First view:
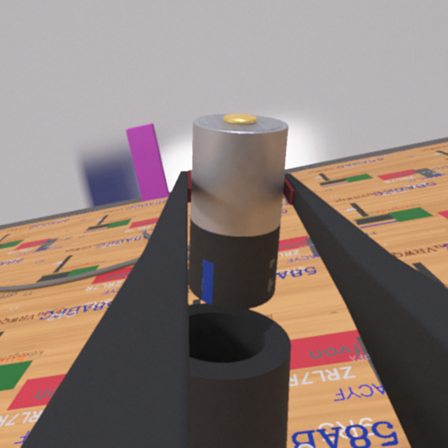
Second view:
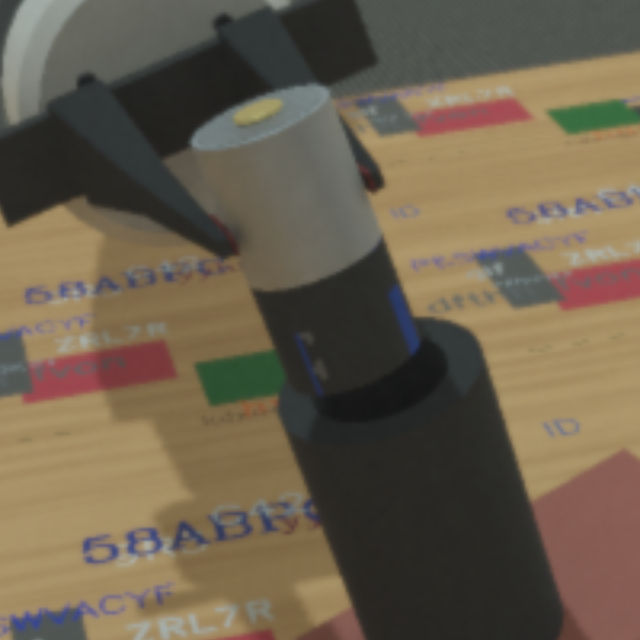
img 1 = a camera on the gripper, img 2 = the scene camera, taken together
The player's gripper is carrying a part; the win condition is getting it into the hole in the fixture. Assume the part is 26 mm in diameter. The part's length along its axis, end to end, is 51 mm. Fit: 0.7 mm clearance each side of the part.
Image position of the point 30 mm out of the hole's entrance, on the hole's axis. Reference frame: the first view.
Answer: (219, 231)
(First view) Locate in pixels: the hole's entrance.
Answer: (216, 335)
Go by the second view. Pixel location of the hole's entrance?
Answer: (378, 378)
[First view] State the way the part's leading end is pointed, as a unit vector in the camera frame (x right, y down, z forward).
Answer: [-0.02, 0.97, 0.24]
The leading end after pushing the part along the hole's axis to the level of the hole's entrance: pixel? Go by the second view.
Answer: (372, 409)
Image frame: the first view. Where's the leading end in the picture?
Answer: (231, 284)
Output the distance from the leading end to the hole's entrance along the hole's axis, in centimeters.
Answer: 1.13 cm
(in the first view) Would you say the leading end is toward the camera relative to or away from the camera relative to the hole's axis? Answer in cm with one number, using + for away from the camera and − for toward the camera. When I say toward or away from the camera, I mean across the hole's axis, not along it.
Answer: 0.91
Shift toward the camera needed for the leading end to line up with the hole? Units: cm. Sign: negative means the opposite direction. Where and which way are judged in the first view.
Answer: 0.91
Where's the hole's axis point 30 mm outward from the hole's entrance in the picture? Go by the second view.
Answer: (333, 248)
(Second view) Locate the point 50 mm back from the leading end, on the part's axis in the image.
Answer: (258, 115)
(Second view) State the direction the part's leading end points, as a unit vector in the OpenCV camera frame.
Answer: [0.35, 0.87, 0.35]
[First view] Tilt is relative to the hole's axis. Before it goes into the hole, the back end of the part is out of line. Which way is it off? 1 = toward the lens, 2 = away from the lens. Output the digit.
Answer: 1
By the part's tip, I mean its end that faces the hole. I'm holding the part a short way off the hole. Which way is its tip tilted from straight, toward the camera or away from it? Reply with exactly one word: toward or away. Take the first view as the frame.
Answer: away
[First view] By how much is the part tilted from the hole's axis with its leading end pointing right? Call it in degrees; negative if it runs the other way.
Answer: -1
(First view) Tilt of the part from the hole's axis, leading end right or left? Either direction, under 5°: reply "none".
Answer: none
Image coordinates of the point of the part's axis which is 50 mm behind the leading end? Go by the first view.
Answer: (240, 121)
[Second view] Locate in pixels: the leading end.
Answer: (355, 360)
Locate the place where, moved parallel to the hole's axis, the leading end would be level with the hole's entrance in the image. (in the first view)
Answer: (230, 320)
